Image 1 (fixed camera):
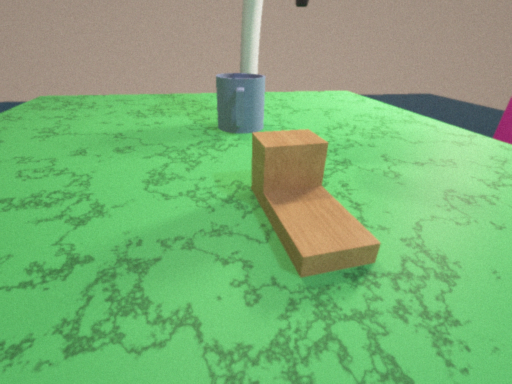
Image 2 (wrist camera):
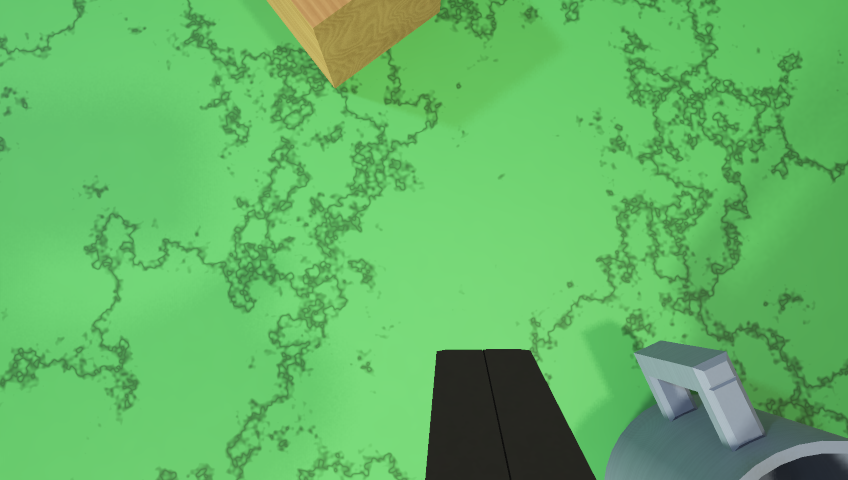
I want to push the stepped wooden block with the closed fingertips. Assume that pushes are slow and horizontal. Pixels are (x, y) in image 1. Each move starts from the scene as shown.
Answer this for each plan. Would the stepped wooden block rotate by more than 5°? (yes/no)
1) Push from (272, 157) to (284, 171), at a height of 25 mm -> no
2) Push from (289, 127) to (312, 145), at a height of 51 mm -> yes
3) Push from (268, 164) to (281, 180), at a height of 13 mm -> no
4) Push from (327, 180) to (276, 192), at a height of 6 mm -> yes
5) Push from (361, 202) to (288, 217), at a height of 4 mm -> yes
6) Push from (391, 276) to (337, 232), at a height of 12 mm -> no
